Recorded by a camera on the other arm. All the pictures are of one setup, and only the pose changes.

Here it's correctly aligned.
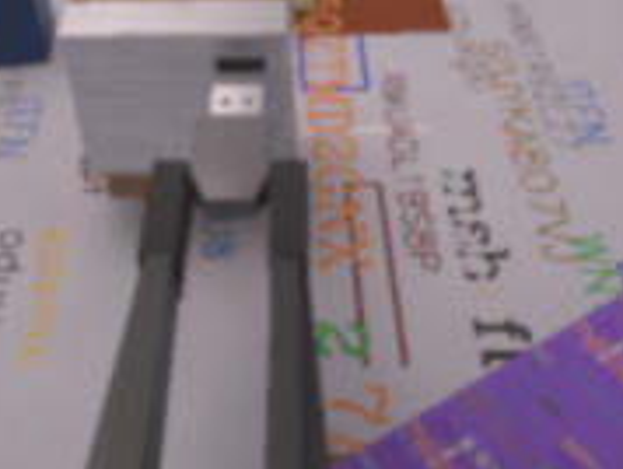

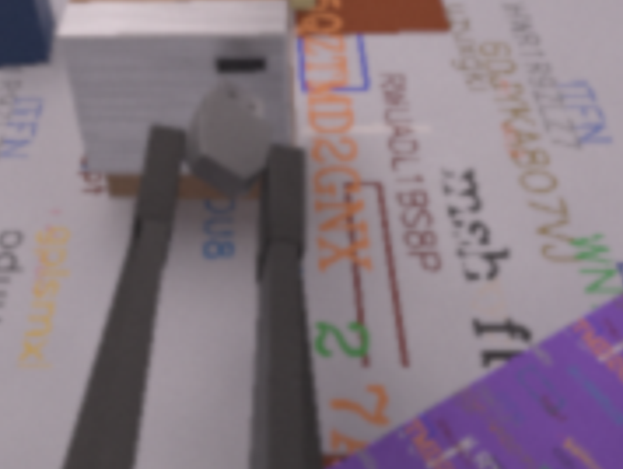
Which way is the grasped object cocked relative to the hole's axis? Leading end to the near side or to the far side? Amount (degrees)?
Far side, 15 degrees
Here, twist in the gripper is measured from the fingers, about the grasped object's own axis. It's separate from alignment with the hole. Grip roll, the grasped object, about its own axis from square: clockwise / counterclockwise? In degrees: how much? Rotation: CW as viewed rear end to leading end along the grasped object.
Clockwise, 22 degrees

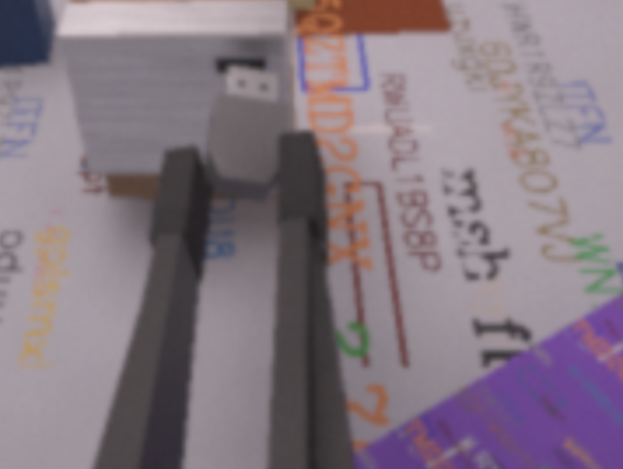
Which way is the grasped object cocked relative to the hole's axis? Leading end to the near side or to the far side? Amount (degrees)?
0 degrees
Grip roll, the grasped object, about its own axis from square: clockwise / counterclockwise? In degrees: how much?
Clockwise, 22 degrees

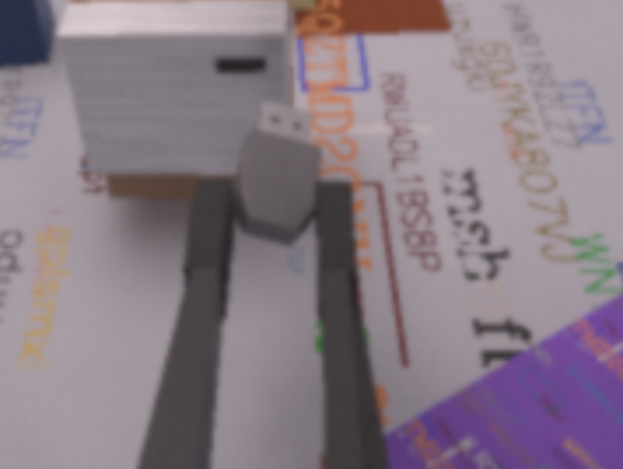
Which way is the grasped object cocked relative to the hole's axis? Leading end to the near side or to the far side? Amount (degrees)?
0 degrees
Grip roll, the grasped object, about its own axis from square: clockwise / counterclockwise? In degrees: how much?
Clockwise, 16 degrees

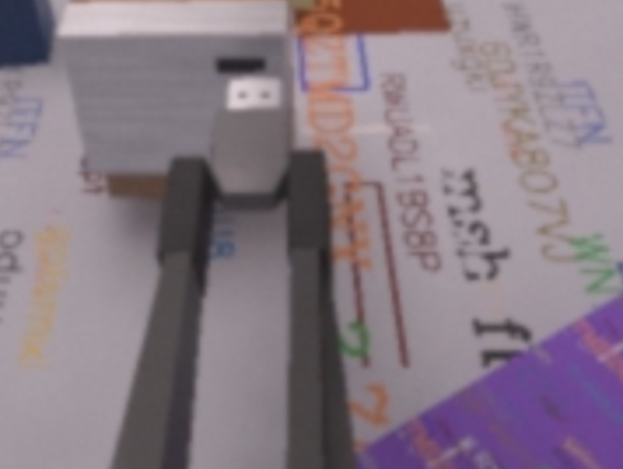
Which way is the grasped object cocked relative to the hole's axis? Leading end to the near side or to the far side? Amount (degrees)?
0 degrees
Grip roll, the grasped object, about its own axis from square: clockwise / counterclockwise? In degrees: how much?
Clockwise, 3 degrees

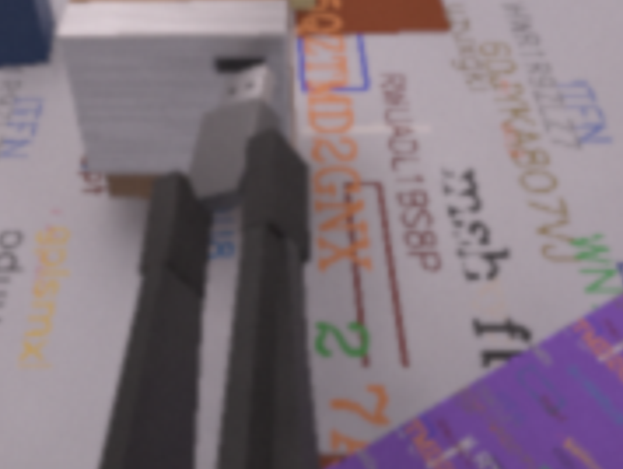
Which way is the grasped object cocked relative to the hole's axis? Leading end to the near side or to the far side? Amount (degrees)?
Near side, 9 degrees
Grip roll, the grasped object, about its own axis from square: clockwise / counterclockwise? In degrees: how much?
0 degrees

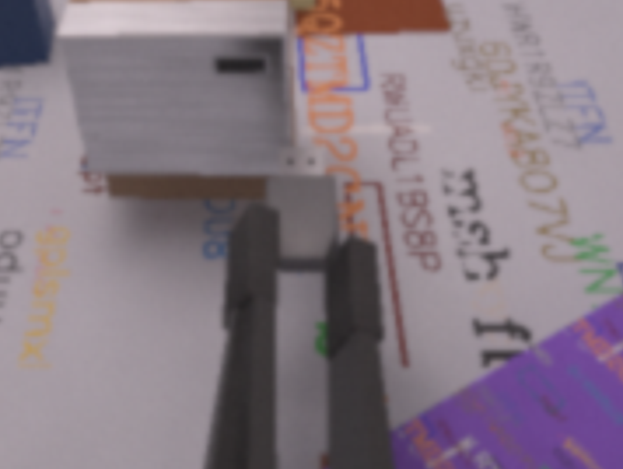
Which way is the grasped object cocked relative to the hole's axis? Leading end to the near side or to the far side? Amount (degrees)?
0 degrees
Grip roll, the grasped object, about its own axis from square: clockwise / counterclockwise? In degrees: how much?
Counterclockwise, 30 degrees

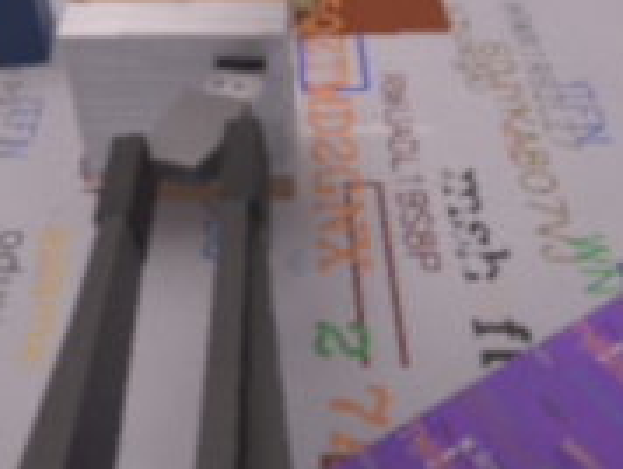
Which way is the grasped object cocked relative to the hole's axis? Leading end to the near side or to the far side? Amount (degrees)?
Far side, 3 degrees
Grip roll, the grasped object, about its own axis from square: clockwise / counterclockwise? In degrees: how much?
Clockwise, 6 degrees
